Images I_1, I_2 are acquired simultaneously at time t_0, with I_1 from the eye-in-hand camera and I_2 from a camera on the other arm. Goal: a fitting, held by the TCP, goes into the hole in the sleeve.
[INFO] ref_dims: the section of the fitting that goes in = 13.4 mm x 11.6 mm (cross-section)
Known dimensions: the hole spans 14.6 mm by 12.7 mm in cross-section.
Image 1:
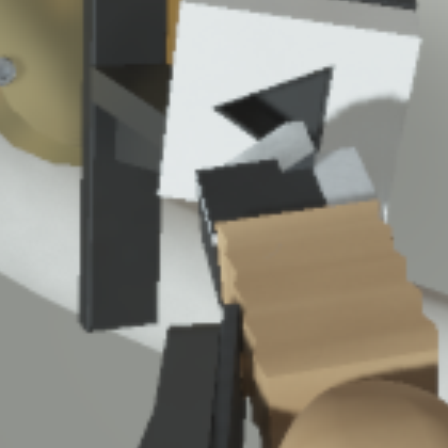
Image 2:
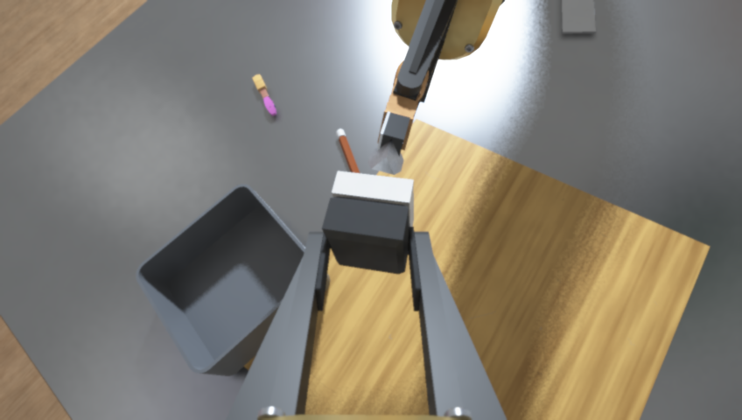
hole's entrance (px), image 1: [286, 118]
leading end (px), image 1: [266, 160]
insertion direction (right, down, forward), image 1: [-0.03, -0.47, 0.88]
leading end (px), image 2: [383, 167]
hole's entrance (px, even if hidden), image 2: [378, 196]
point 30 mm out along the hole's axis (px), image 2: [392, 132]
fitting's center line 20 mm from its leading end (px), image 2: [394, 133]
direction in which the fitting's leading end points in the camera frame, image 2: [-0.23, 0.73, -0.64]
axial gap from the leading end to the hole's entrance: 12 mm
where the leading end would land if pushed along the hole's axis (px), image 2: [378, 193]
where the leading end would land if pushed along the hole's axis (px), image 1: [270, 116]
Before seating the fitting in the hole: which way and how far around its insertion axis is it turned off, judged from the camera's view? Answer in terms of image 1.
counterclockwise 11°
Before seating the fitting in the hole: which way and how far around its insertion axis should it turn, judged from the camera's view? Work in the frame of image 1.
clockwise 11°
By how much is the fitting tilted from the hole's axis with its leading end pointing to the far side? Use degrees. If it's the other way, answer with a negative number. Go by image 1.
-2
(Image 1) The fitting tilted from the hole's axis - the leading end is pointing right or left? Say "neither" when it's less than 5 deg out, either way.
left
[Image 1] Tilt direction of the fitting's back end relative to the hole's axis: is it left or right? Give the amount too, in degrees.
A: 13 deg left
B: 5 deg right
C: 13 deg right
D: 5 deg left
C
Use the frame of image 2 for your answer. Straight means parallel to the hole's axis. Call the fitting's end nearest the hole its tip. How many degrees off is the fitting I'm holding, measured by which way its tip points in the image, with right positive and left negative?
-3°
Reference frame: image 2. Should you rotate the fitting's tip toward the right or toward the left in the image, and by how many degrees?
Toward the right, 3°
